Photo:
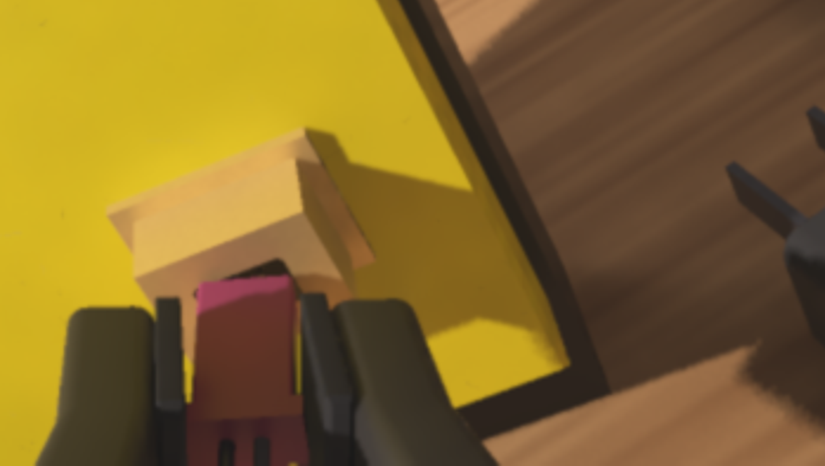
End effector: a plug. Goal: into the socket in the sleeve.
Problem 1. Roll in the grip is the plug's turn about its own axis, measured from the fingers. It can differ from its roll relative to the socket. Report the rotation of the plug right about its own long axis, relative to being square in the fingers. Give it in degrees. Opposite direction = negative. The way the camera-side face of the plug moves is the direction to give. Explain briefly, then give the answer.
Across its tip, its midline runs from [201, 301] to [295, 294]
Square in the fingers, that would run from [201, 296] to [295, 300]
So it's rolled about 8° left
Final answer: -8
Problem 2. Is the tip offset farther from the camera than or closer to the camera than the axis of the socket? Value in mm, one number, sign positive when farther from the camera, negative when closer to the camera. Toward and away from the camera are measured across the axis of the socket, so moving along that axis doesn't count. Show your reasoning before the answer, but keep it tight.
Tip at [248, 298], socket at [248, 294]
Gap along the axis ≈ 0.5 mm
Pushed straight in, it lands at [248, 294]
Its miss has a component of 0.7 px closer to the camera
Scale that way ≈ 7.82 px/mm
Offset = 0.7 / 7.82 = 0.1 mm
Final answer: -0.1
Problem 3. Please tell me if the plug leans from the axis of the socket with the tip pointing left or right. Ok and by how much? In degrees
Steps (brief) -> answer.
Tip at [248, 298]
10 mm back along its center line: [246, 382]
If it were straight, that would be at [256, 382]
The difference has a component of 10.1 px left
At about 11.26 px/mm, that's 10.1 / 11.26 = 0.9 mm
Its back end leans asin(0.9 / 10) = 5° that way, so its tip points right
Final answer: Right, 5°
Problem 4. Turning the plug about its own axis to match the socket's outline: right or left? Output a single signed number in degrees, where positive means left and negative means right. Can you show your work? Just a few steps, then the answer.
Across its tip, its midline runs from [201, 301] to [295, 294]
Matched to the socket, that would run from [206, 311] to [291, 284]
So it's rolled about 17° right
Final answer: 17
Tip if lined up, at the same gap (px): [249, 299]
